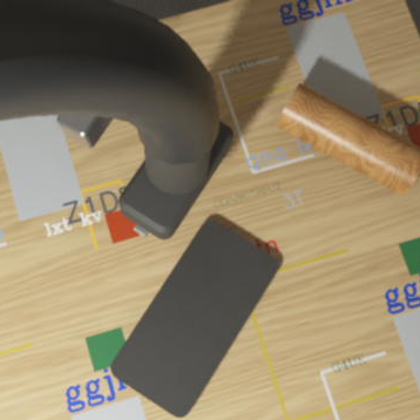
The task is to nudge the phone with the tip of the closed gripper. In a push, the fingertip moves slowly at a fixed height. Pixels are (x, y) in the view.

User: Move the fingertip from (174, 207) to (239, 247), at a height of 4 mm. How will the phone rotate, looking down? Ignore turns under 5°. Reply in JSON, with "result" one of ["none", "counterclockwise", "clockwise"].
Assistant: {"result": "clockwise"}
